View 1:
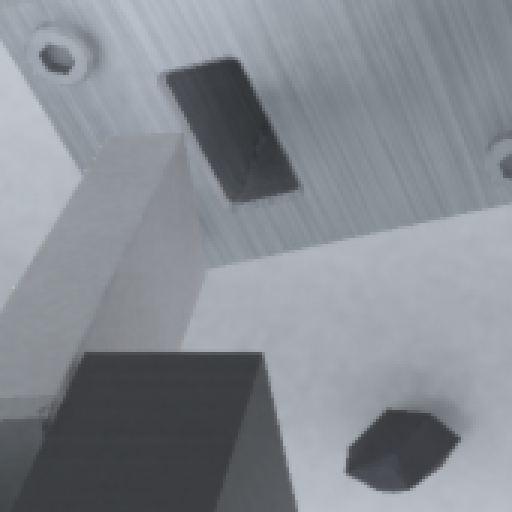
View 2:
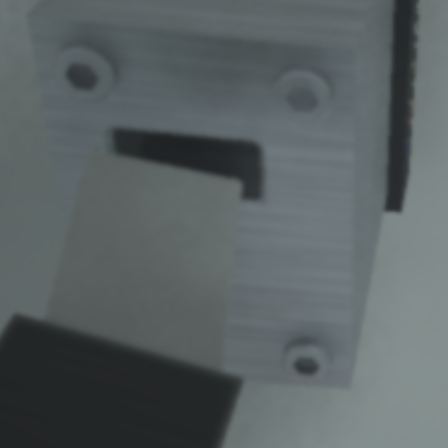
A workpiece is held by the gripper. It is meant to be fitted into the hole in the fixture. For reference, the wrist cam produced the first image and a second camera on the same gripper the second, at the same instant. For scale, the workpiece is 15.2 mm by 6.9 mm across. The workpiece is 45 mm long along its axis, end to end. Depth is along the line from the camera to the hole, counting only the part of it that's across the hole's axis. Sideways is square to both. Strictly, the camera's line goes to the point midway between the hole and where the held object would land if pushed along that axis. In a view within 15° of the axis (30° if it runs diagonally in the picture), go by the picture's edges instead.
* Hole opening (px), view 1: (232, 137)
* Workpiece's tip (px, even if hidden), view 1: (160, 202)
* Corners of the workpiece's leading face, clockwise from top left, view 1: (114, 135), (181, 132), (203, 266), (140, 270)
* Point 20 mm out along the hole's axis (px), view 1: (177, 256)
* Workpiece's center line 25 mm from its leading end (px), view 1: (96, 341)
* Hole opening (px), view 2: (187, 168)
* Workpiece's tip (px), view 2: (163, 183)
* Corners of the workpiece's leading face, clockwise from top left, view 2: (93, 146), (238, 177), (227, 218), (86, 189)
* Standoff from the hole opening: 10.5 mm
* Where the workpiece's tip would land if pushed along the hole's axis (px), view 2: (187, 134)
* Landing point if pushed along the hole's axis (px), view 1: (190, 144)
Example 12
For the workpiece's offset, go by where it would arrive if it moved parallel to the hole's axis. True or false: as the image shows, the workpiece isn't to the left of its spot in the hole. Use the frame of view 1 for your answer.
False
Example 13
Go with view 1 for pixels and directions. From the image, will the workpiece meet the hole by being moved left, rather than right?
No
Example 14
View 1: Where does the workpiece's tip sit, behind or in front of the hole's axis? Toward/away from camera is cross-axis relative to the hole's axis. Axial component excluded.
Behind
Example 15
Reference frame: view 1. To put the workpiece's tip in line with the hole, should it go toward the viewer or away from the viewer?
Toward
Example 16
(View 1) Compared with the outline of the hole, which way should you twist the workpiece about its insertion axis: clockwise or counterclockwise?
Twist it counterclockwise.
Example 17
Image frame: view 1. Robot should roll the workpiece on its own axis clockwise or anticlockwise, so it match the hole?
anticlockwise
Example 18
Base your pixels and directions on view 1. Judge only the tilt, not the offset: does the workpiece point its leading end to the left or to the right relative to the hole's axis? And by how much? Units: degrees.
Left, 1.1°
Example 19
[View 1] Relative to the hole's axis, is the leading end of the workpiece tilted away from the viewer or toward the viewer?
Away
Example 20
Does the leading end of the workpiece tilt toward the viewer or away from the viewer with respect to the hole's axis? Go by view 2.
Toward
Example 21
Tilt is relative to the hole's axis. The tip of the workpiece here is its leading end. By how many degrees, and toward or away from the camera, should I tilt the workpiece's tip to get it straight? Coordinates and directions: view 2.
5.0 degrees, away from the camera.
